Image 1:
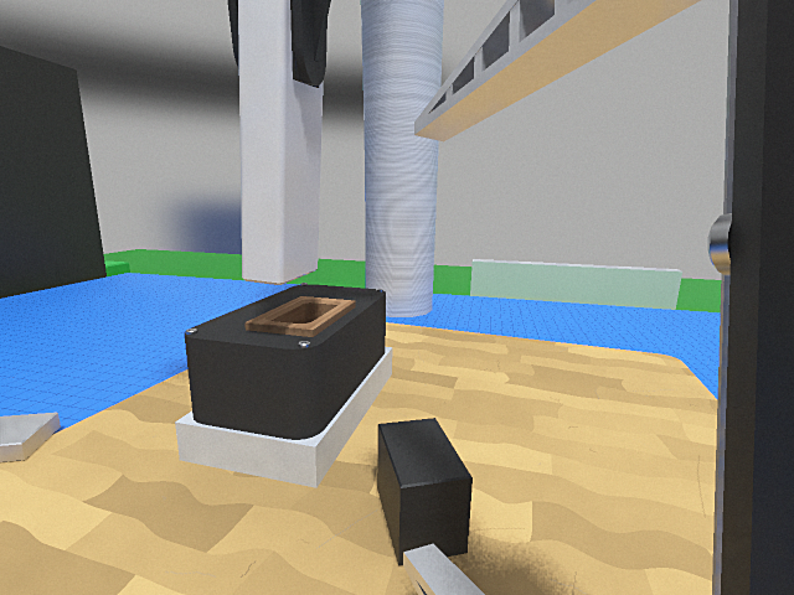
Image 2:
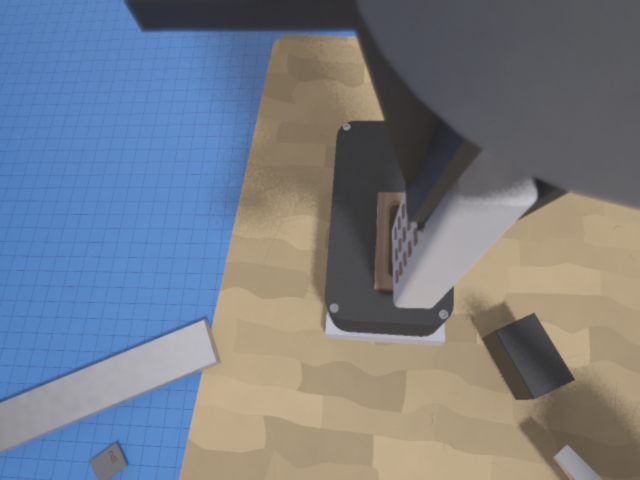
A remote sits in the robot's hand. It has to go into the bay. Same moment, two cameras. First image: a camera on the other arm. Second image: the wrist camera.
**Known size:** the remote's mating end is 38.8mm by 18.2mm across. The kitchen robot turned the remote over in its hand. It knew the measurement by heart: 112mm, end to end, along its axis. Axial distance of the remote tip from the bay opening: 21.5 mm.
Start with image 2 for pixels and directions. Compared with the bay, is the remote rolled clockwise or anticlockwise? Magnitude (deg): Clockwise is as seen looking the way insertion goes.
3° anticlockwise
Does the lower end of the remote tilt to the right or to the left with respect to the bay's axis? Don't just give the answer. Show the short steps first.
Lower end at [412, 266]
50 mm back along its center line: [434, 226]
If it were straight, that would be at [426, 226]
The difference has a component of 7.8 px to the right
At about 2.87 px/mm, that's 7.8 / 2.87 = 2.7 mm
Its upper end leans asin(2.7 / 50) = 3° that way, so its lower end points to the left
Final answer: left
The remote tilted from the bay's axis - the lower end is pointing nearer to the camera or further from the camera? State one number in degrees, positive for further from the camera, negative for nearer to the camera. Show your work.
Lower end at [412, 266]
50 mm back along its center line: [434, 226]
If it were straight, that would be at [426, 226]
The difference has a component of 2.5 px further from the camera
At about 2.59 px/mm, that's 2.5 / 2.59 = 1.0 mm
Its upper end leans asin(1.0 / 50) = 1° that way, so its lower end points nearer to the camera
Final answer: -1
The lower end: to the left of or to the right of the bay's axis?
right
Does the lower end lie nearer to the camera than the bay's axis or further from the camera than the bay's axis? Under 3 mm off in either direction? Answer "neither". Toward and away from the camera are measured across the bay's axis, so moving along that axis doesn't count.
nearer
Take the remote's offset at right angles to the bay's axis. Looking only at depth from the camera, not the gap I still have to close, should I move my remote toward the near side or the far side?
Toward the far side.
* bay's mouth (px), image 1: [306, 310]
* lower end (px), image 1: [283, 275]
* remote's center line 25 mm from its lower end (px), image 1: [283, 218]
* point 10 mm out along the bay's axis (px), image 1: [305, 290]
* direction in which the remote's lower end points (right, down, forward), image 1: [-0.08, 0.97, 0.24]
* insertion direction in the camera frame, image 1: [-0.02, 0.97, 0.24]
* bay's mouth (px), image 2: [408, 239]
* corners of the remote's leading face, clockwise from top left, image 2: [394, 229], [427, 230], [431, 306], [396, 305]
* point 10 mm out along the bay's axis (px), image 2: [410, 232]
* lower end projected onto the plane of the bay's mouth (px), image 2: [408, 278]
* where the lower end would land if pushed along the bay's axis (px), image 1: [285, 321]
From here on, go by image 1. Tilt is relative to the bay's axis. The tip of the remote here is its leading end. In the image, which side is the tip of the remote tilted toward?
Left
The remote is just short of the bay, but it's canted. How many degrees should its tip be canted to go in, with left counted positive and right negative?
-3°
